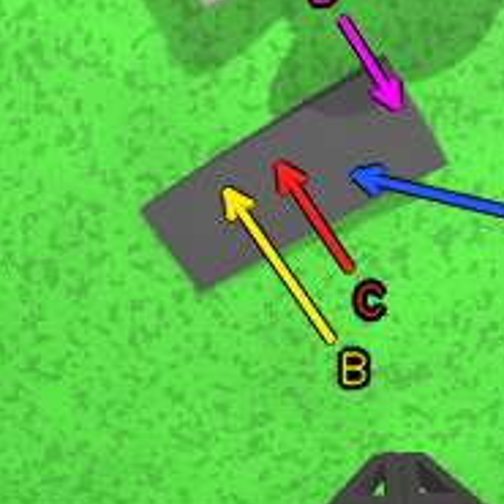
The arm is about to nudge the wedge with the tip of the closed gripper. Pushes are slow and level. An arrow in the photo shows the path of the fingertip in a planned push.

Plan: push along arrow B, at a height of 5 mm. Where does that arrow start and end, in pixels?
From [330, 339] to [228, 192]

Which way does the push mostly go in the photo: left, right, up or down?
up

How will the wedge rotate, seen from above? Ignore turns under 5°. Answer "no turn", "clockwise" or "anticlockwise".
clockwise
